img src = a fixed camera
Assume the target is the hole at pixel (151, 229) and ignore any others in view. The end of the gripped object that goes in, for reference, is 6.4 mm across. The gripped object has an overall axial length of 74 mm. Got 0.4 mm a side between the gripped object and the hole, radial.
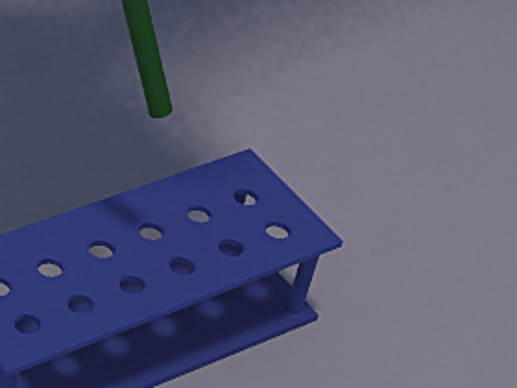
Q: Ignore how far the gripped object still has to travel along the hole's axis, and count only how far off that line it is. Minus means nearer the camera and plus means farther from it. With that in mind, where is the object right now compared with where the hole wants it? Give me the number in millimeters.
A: -5.6 mm
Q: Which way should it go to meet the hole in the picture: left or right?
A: Right
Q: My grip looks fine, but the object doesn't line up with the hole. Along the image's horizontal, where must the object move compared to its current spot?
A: To the right of it.
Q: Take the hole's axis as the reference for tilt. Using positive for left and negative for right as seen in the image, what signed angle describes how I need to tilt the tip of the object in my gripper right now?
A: 22°
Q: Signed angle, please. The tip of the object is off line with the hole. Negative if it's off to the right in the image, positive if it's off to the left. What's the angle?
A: -22°
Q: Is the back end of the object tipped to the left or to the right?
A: left
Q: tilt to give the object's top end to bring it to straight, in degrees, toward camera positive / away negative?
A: +5°
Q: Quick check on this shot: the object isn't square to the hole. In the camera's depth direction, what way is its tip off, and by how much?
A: Toward the camera, 5°
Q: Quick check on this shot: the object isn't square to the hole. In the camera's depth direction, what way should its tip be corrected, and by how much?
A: Away from the camera, 5°
